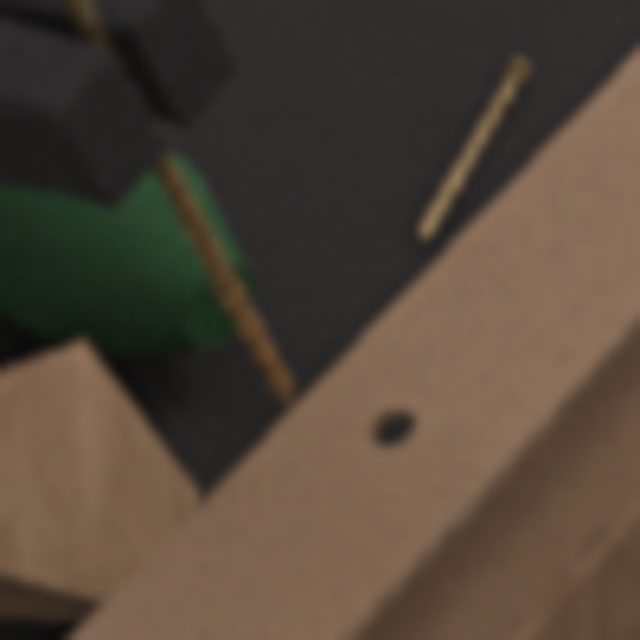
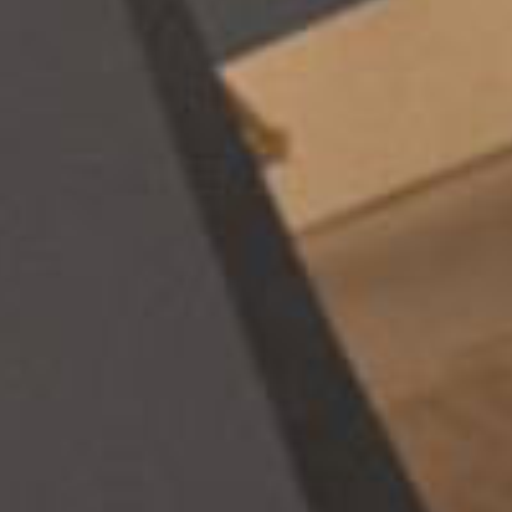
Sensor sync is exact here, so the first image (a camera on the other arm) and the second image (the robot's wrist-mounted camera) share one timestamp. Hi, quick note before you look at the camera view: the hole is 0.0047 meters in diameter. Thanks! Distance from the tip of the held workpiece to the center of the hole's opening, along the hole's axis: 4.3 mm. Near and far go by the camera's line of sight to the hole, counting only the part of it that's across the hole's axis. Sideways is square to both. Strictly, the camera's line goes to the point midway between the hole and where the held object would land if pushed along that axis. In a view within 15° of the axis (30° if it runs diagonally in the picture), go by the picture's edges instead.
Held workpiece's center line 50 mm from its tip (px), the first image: [97, 41]
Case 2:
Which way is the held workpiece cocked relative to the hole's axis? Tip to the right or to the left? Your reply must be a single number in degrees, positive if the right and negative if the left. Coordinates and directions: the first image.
1
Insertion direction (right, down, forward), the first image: [0.30, 0.62, 0.72]
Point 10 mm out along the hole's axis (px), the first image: [362, 365]
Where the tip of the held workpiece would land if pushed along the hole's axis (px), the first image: [305, 429]
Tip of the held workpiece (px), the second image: [290, 163]
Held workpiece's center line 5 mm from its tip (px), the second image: [257, 129]
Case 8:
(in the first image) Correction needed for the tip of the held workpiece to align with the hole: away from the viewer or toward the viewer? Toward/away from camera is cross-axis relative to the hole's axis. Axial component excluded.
Toward
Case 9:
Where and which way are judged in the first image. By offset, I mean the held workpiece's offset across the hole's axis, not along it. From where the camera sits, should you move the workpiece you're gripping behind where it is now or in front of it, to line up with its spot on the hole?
In front
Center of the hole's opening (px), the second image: [268, 147]
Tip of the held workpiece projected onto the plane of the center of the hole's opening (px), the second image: [318, 193]
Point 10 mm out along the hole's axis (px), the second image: [205, 80]
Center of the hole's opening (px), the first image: [392, 427]
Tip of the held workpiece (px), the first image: [291, 403]
